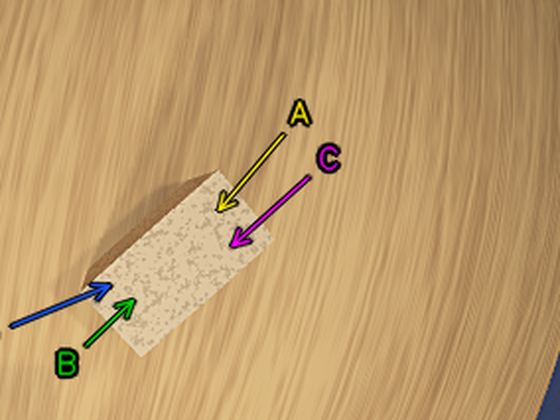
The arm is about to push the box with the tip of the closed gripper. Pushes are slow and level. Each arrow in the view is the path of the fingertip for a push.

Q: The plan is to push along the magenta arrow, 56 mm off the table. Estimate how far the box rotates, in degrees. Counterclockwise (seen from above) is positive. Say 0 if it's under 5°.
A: -10
